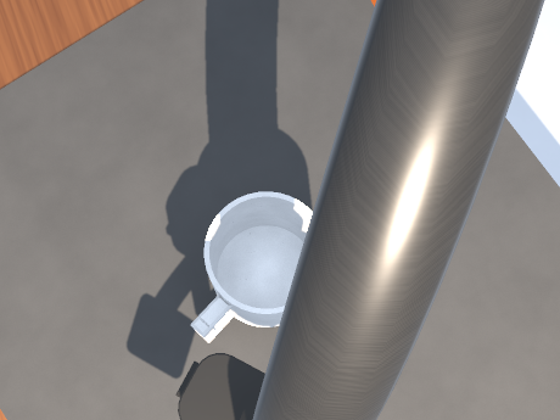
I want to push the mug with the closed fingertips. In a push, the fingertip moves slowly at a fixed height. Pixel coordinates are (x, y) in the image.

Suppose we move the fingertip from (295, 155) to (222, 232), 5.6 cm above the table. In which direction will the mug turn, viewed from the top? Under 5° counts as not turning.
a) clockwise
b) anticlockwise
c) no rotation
b
